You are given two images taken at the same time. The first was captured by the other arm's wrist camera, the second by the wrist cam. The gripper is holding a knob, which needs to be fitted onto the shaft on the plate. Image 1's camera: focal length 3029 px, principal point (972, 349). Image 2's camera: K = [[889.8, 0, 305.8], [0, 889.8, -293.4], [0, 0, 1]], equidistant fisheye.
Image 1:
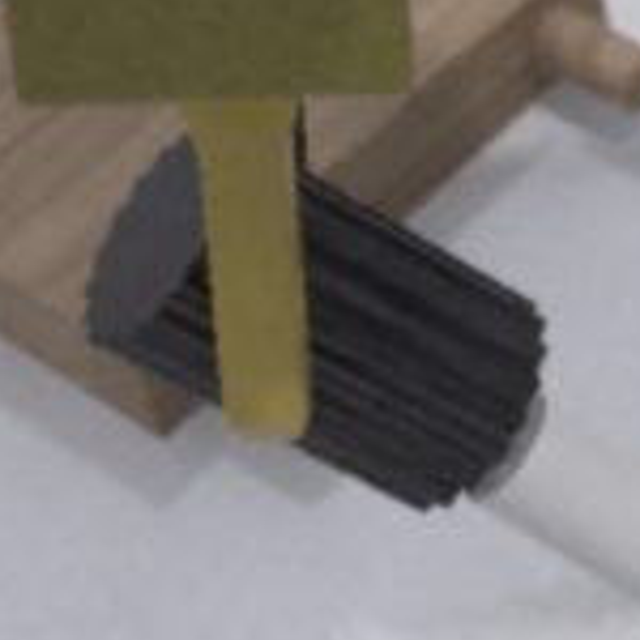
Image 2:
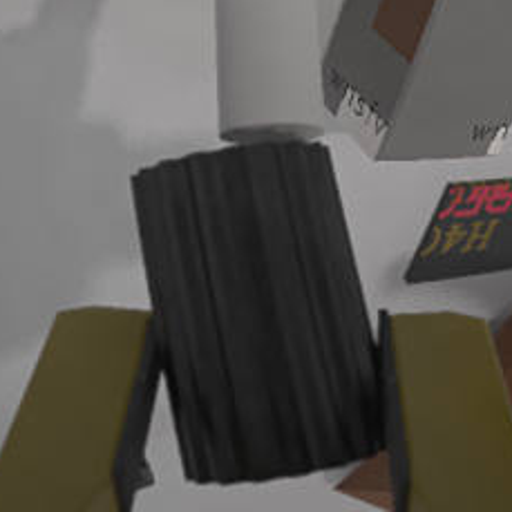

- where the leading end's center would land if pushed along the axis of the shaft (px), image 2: (228, 137)
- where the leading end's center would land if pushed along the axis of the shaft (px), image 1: (500, 422)
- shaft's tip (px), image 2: (272, 135)
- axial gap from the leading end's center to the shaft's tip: 2 mm
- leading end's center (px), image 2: (230, 166)
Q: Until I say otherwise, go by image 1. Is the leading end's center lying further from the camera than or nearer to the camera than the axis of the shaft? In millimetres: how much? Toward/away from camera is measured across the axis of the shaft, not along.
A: further, 3 mm
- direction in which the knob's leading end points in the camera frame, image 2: [-0.20, -0.75, 0.63]
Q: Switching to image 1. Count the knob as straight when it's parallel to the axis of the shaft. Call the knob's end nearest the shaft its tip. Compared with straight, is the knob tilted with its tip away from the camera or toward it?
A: It's tilted with its tip away from the camera.
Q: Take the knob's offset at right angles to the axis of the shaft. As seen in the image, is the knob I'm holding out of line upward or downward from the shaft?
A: upward
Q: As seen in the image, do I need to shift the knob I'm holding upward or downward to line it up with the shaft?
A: downward
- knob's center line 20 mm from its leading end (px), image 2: (282, 419)
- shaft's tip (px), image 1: (505, 447)
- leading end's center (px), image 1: (471, 403)
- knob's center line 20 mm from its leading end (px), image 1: (206, 258)
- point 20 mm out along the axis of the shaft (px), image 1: (237, 279)
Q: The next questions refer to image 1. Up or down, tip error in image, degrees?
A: Up 3°
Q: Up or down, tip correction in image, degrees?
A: Down 3°
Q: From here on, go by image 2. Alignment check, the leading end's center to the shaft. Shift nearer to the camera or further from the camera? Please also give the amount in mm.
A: 0 mm
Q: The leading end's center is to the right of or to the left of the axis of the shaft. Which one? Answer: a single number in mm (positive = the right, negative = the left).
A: -3
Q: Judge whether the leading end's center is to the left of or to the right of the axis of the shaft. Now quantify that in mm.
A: left, 3 mm
